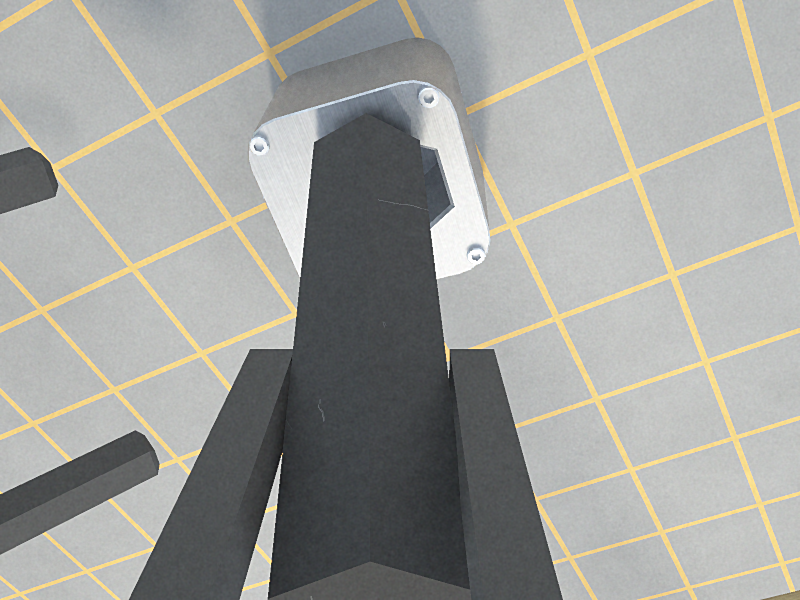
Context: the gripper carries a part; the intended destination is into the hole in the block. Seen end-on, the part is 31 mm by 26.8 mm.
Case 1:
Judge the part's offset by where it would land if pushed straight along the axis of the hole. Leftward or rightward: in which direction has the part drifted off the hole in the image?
Leftward
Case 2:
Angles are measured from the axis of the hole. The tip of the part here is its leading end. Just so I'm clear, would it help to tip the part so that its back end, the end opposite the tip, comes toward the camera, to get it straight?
Yes
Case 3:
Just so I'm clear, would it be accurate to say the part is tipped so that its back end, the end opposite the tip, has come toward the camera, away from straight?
No
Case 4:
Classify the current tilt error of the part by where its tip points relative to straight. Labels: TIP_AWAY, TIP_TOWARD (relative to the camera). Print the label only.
TIP_TOWARD
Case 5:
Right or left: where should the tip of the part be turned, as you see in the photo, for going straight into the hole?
right
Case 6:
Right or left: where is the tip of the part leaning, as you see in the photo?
left
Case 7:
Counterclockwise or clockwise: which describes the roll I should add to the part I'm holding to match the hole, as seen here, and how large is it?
Counterclockwise, 17°.
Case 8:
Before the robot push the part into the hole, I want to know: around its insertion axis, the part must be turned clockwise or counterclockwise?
Counterclockwise
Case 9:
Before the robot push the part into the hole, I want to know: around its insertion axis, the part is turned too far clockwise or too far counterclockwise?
Too far clockwise
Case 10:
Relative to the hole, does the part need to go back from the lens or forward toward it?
Back from the lens, 8.7 mm.
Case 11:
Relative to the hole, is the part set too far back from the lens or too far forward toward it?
Too far forward toward the lens, 8.7 mm.
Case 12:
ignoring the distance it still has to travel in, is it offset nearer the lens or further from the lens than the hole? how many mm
nearer the lens, 8.7 mm
